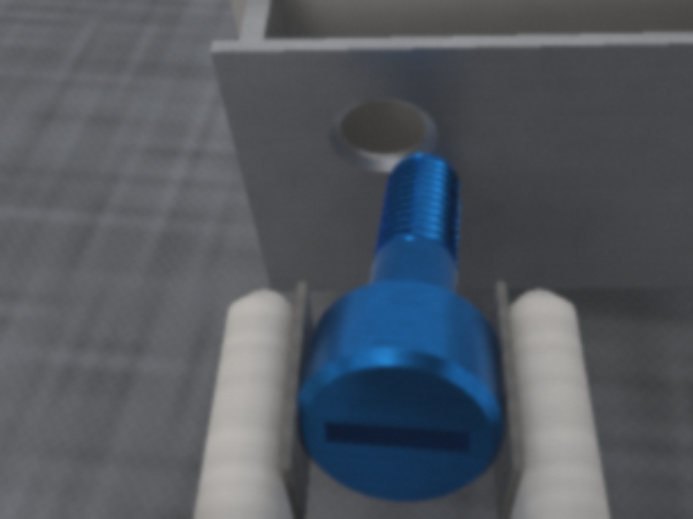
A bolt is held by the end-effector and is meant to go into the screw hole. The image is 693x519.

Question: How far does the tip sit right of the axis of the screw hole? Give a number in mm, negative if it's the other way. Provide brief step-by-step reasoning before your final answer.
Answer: Tip at [423, 182], screw hole at [382, 136]
Gap along the axis ≈ 1.7 mm
Pushed straight in, it lands at [423, 173]
Its miss has a component of 40.4 px right
Scale that way ≈ 7.5 px/mm
Offset = 40.4 / 7.5 = 5.4 mm
Answer: +5.4
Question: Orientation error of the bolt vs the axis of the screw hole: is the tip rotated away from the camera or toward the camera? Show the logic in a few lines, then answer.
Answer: If it were straight, the bolt would be seen about 51° from end-on
It's seen about 32° from end-on
Its back end leans 51 - 32 = 19° toward the camera, so its tip points away from the camera
Answer: Away
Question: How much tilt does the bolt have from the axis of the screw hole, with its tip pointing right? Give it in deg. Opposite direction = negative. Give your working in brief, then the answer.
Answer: Tip at [423, 182]
30 mm back along its center line: [407, 339]
If it were straight, that would be at [428, 397]
The difference has a component of 22.3 px left
At about 9.45 px/mm, that's 22.3 / 9.45 = 2.4 mm
Its back end leans asin(2.4 / 30) = 5° that way, so its tip points right
Answer: +5
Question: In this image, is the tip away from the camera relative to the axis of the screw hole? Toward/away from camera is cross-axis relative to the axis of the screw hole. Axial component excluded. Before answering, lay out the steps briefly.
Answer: Tip at [423, 182], screw hole at [382, 136]
Gap along the axis ≈ 1.7 mm
Pushed straight in, it lands at [423, 173]
Its miss has a component of 36.8 px away from the camera
Scale that way ≈ 4.9 px/mm
Offset = 36.8 / 4.9 = 7.5 mm
Answer: Yes
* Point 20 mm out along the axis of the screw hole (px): [380, 268]
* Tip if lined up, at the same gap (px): [382, 146]
